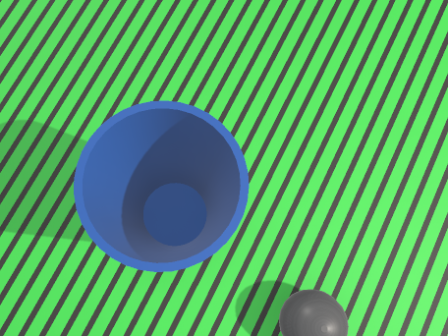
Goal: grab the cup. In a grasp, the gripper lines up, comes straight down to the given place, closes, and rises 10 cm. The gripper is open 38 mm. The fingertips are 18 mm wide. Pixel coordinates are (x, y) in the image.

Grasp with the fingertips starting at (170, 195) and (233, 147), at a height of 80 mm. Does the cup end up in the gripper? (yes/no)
yes
